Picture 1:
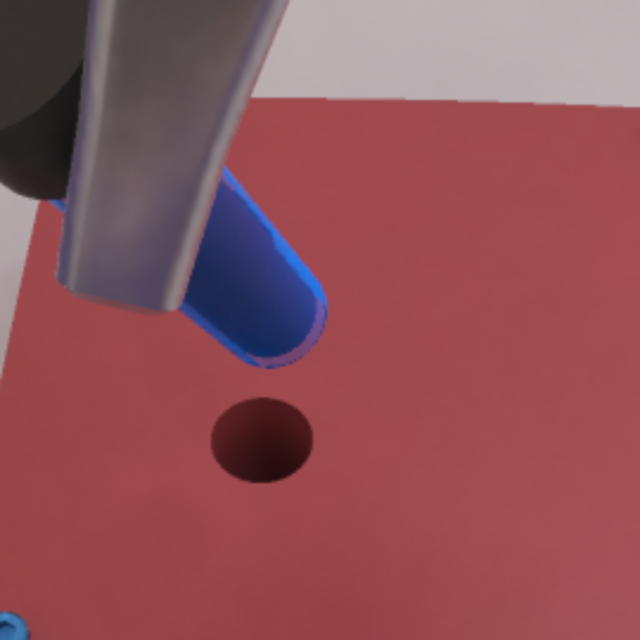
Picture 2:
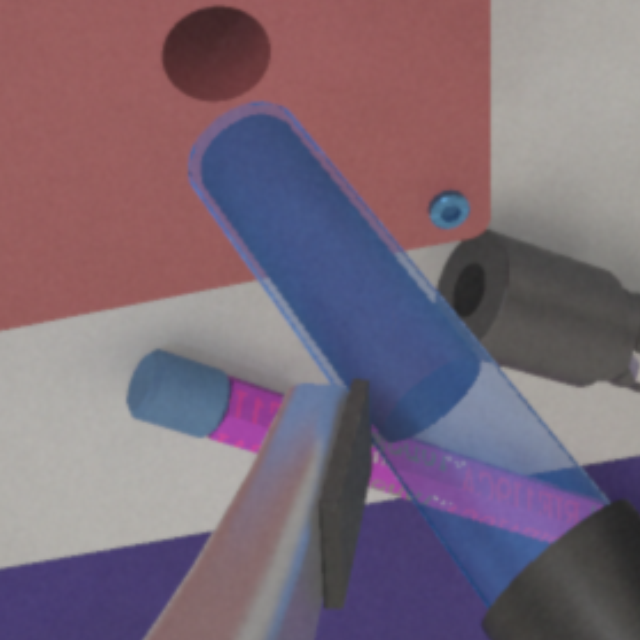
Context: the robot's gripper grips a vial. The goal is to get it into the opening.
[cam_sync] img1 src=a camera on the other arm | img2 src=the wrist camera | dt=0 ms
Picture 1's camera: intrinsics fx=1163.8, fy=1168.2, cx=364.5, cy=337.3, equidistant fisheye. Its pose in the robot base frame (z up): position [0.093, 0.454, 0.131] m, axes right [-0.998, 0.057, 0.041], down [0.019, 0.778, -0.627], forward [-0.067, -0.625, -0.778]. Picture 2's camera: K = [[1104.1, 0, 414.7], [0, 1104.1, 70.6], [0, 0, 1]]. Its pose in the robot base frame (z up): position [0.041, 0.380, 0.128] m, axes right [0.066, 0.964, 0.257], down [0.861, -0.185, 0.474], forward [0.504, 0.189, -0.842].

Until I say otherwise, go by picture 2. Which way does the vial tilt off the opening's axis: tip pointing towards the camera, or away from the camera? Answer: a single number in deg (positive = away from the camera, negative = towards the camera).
-18.9
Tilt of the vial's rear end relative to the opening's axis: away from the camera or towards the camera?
away
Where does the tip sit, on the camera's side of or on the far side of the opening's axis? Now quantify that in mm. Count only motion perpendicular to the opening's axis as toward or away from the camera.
2.0 mm to the camera's side
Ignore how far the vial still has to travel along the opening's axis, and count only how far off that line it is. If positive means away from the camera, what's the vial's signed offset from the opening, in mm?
-2.0 mm
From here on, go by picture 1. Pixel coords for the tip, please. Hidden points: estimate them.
(276, 317)
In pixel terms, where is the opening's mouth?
(261, 439)
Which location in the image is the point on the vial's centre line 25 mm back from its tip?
(176, 217)
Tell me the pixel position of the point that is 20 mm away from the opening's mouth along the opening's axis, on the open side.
(255, 322)
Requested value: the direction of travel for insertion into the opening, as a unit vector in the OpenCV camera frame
[-0.04, 0.63, 0.78]
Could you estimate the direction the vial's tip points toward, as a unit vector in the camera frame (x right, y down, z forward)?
[0.24, 0.29, 0.93]
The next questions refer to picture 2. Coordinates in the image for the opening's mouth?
(217, 54)
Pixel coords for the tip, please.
(238, 143)
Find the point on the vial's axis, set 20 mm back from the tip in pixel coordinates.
(363, 309)
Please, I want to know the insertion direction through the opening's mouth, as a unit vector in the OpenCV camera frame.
[-0.26, -0.47, 0.84]
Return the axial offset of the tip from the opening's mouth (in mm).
20.7
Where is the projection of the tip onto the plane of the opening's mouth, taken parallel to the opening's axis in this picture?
(213, 38)
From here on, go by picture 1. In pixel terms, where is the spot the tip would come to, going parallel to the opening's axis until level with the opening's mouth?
(280, 438)
